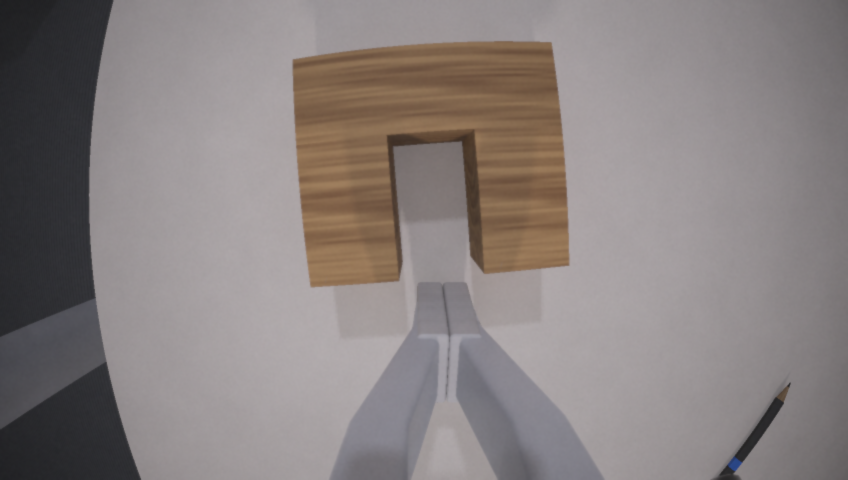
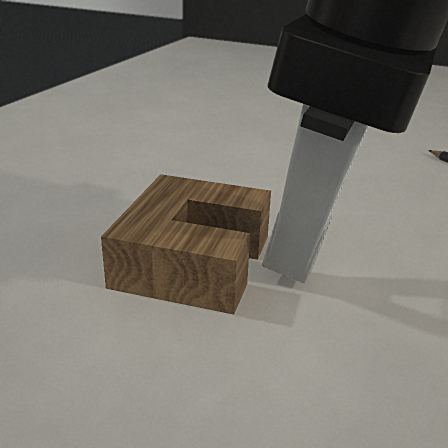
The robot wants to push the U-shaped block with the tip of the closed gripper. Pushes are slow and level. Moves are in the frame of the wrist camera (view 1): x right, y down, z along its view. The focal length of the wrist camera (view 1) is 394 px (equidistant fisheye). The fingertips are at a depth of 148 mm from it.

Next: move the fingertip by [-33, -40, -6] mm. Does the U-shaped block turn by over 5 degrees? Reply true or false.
true

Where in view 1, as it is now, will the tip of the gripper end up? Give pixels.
[352, 207]

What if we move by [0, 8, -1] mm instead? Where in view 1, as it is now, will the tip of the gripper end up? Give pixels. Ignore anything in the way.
[441, 333]

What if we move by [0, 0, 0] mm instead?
[441, 312]
